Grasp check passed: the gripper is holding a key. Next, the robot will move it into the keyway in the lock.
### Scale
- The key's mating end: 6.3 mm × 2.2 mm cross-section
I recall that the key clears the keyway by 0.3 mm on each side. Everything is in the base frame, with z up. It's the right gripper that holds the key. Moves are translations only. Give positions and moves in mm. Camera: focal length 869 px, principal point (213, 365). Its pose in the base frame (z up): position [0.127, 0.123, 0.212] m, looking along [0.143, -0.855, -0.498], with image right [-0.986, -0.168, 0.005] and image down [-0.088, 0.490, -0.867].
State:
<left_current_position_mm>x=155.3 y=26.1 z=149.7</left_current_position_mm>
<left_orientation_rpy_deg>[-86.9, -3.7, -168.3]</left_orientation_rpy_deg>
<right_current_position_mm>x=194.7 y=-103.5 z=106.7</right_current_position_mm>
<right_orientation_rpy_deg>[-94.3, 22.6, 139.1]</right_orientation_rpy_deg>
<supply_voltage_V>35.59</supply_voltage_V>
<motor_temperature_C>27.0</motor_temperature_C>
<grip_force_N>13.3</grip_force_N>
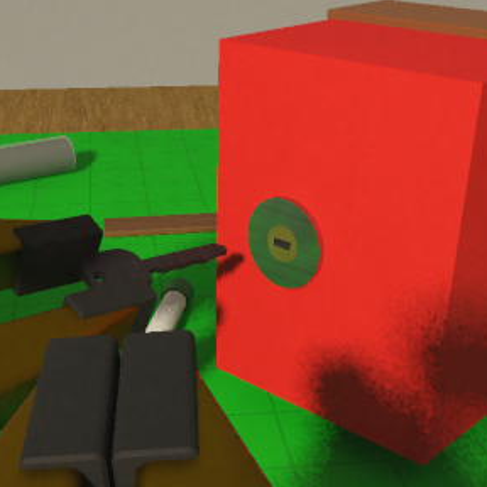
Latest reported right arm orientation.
[-94.3, 22.6, 139.1]
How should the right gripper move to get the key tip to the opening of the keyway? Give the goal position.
x=177.4 y=-111.5 z=106.9
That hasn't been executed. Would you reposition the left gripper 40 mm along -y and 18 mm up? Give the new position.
x=155.3 y=-13.9 z=167.7
